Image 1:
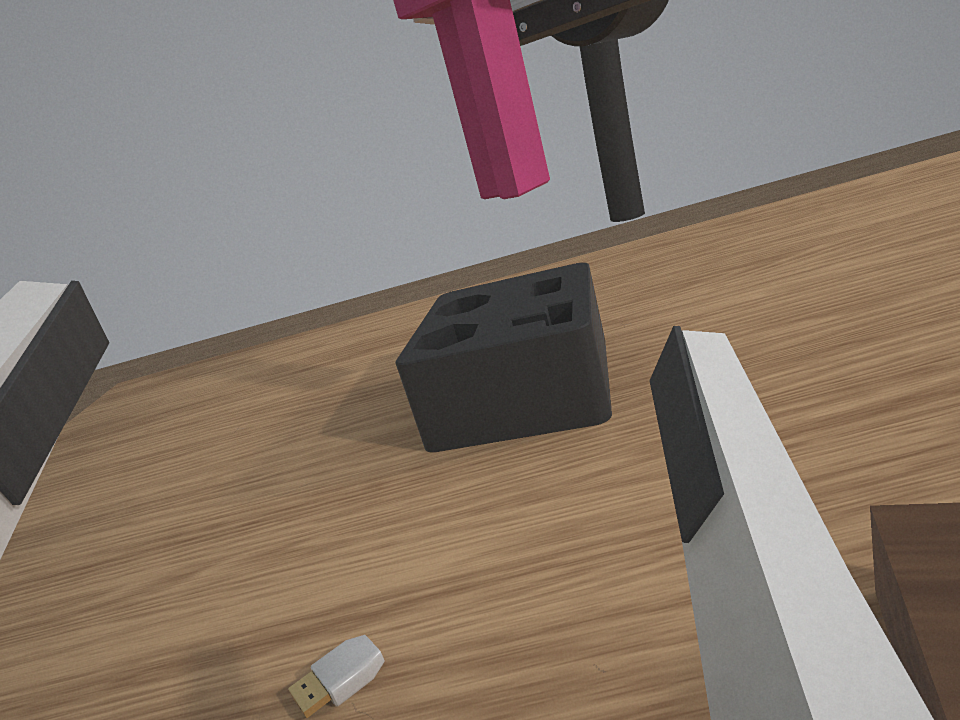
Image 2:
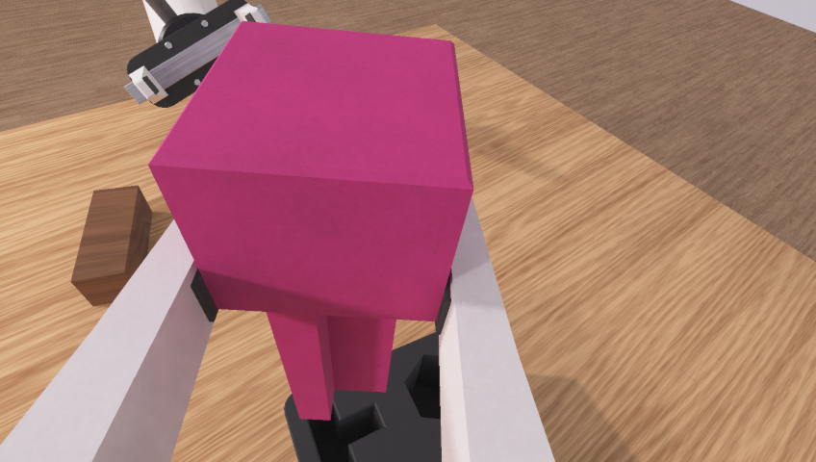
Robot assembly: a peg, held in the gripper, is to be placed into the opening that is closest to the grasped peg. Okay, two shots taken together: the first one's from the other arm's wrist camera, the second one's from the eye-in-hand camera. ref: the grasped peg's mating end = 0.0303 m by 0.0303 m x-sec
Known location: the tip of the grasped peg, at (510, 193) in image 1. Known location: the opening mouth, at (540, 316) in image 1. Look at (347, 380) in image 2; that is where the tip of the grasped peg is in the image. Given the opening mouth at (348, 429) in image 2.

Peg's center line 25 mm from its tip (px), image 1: (497, 142)
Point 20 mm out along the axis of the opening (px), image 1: (531, 281)
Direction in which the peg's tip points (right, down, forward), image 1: [0.26, 0.90, 0.35]
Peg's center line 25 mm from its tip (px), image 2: (345, 352)
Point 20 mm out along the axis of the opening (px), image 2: (348, 417)
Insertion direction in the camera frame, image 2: [-0.09, 0.66, 0.75]
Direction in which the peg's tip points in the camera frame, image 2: [-0.09, 0.66, 0.75]
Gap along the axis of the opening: 66 mm
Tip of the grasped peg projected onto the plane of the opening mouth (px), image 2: (349, 430)
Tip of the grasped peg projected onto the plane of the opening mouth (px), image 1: (540, 316)
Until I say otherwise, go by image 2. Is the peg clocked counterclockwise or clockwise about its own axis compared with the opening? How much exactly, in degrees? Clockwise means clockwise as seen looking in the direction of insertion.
27° clockwise
